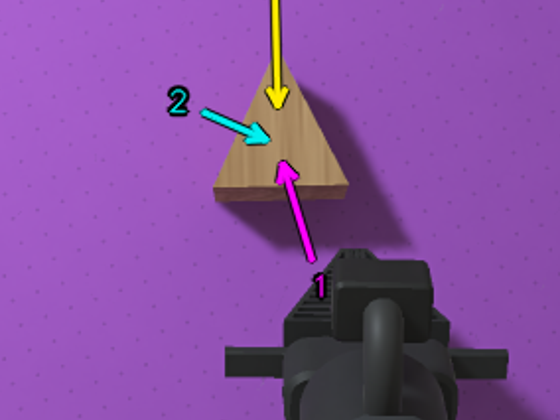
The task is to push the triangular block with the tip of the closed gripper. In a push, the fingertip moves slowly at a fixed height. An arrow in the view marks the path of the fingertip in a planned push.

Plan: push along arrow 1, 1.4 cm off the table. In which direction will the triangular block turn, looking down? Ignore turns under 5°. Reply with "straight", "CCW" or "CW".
straight

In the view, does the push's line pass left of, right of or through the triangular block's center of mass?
Through it

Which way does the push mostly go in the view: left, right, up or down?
up
